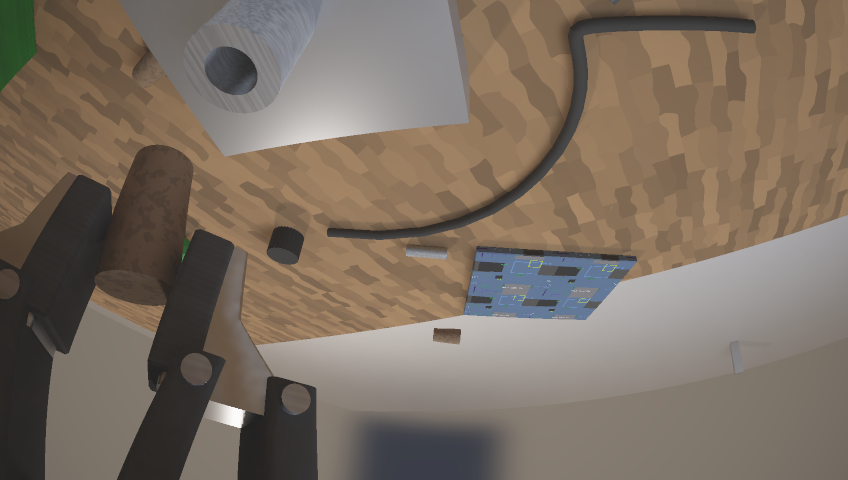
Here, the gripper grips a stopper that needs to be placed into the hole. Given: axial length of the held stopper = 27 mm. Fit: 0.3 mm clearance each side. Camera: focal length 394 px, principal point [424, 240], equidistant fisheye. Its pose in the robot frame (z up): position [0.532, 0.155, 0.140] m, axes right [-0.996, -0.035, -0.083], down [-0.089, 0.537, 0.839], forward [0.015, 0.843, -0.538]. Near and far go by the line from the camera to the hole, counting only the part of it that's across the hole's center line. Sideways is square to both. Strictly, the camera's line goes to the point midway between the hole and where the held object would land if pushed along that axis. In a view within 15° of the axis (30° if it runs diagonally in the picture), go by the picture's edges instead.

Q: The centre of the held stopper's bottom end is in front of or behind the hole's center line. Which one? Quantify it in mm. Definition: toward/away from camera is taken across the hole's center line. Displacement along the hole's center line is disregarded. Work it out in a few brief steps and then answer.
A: Tip at [163, 166], hole at [230, 71]
Gap along the axis ≈ 34.7 mm
Pushed straight in, it lands at [227, 69]
Its miss has a component of 0.8 px toward the viewer
Scale that way ≈ 2.79 px/mm
Offset = 0.8 / 2.79 = 0.3 mm
Answer: 0.3 mm in front
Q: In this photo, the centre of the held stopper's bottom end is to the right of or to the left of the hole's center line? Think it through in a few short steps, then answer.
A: Tip at [163, 166], hole at [230, 71]
Gap along the axis ≈ 34.7 mm
Pushed straight in, it lands at [227, 69]
Its miss has a component of 3.6 px to the left
Scale that way ≈ 3.58 px/mm
Offset = 3.6 / 3.58 = 1.0 mm
Answer: left
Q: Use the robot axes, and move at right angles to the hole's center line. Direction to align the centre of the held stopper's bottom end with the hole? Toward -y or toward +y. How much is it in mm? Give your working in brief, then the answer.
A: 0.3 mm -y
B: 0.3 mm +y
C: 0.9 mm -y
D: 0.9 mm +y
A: Move to the right ≈ 1.0 mm, along [-0.68, 0.73, 0.00]
Move away from the viewer ≈ 0.3 mm, along [0.73, 0.68, 0.00]
y: 1.0 × 0.73 + 0.3 × 0.68 = 0.9 mm
Answer: D
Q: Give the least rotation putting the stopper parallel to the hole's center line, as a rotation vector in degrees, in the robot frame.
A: [4, 13, 0]
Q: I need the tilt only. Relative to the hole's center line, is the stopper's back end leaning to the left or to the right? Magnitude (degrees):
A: 12° right
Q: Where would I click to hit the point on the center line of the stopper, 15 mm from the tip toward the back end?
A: [147, 228]
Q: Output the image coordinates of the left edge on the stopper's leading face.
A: [136, 155]
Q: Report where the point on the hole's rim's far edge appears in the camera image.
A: [217, 88]
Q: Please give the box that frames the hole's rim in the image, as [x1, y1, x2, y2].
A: [204, 46, 257, 95]
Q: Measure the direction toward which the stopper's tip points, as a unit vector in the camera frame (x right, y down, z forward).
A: [-0.13, -0.87, 0.47]
